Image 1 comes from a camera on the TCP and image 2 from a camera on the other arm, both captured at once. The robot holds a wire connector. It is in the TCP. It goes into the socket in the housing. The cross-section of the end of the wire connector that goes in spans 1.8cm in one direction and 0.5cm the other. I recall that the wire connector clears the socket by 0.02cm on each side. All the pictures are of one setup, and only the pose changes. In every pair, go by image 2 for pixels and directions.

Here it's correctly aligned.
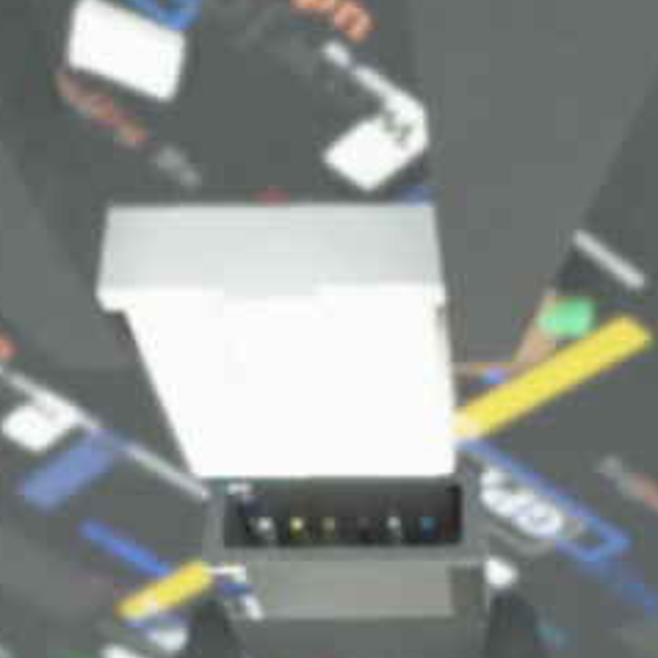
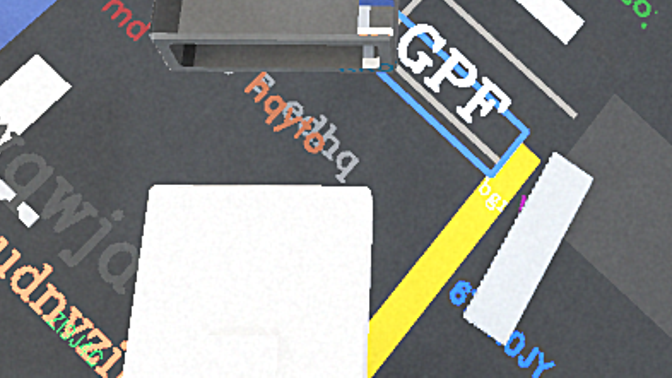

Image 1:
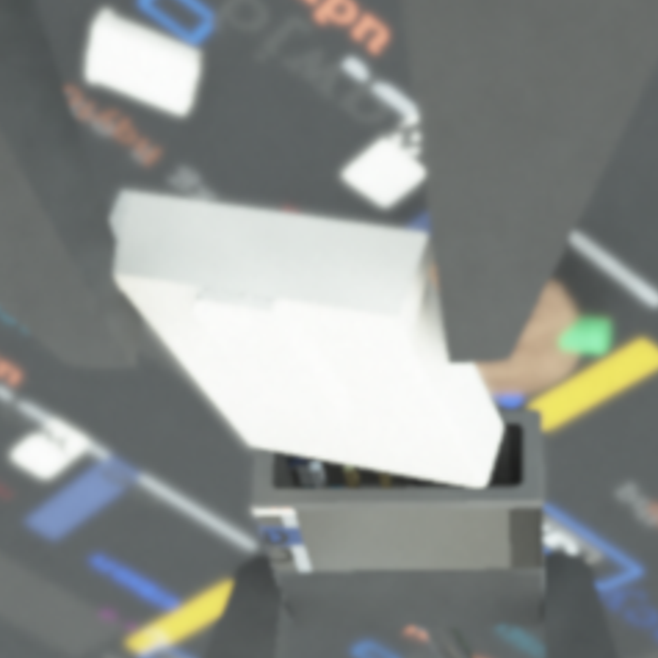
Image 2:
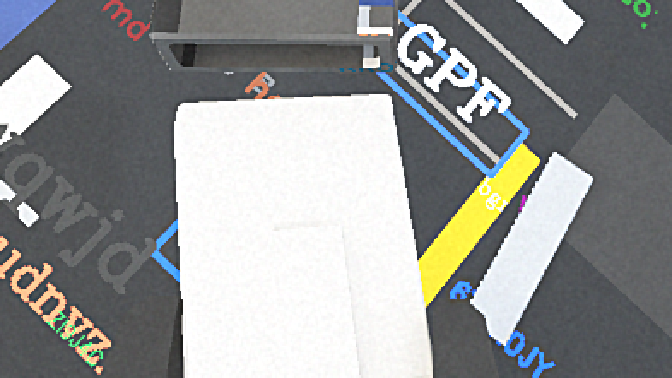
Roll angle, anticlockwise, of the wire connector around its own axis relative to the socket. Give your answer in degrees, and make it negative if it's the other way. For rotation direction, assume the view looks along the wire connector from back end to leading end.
-16.3
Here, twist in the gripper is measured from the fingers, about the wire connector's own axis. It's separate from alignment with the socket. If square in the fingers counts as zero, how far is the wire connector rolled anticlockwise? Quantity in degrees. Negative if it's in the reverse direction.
-16.0
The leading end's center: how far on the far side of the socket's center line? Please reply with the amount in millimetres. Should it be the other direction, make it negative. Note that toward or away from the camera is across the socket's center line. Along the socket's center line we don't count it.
-1.4
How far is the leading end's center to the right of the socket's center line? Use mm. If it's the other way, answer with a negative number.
1.0
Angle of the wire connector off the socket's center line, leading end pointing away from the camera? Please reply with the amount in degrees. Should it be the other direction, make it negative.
5.3
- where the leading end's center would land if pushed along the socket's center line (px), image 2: (288,51)

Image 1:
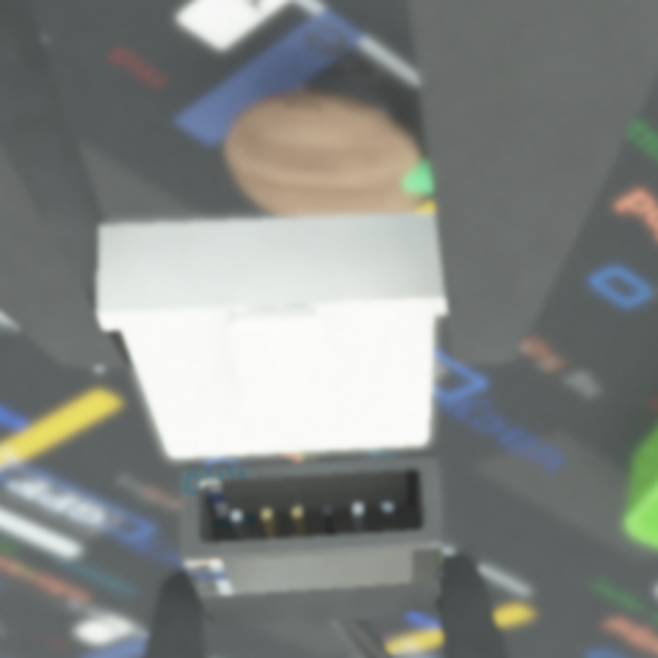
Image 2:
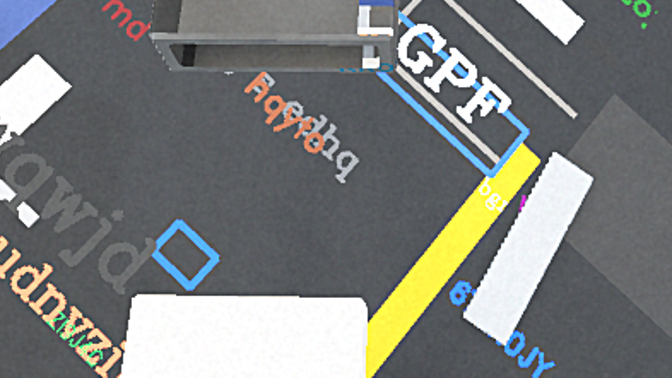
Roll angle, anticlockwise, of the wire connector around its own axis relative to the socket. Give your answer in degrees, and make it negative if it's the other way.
0.0
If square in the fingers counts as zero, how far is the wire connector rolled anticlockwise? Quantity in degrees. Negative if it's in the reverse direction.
4.2
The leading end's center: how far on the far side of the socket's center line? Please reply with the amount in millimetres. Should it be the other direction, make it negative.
-0.1
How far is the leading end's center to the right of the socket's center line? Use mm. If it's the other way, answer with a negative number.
-0.1
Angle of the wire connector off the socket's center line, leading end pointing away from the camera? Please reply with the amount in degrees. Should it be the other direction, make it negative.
-0.1
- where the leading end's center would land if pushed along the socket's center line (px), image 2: (275,55)

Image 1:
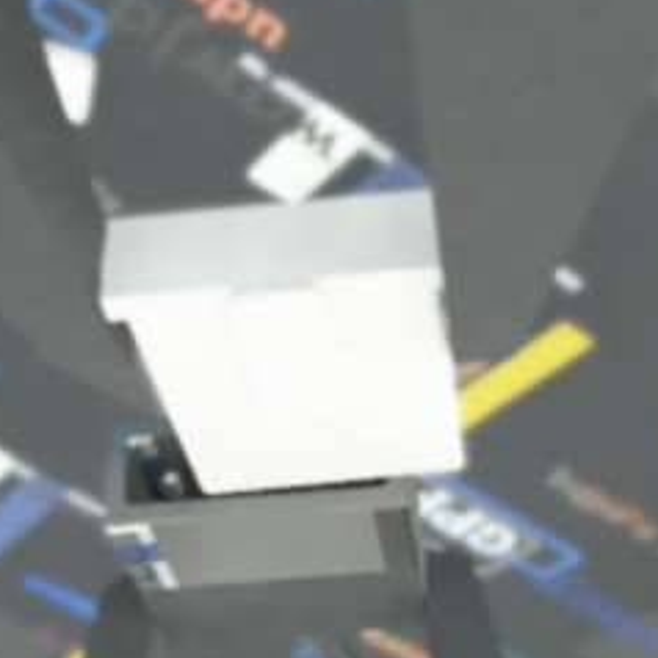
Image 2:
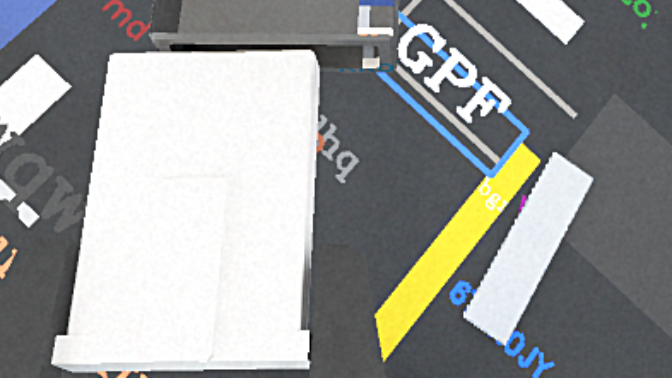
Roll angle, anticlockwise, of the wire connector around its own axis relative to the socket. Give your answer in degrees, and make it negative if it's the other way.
1.1
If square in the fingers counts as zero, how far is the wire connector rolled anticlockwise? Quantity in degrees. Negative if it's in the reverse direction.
5.0
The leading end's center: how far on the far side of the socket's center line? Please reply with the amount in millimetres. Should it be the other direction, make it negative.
1.3
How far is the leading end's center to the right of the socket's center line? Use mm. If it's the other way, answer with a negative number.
-5.2
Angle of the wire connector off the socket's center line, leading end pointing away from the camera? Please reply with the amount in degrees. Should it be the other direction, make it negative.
-0.1
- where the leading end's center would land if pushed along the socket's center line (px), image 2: (217,57)
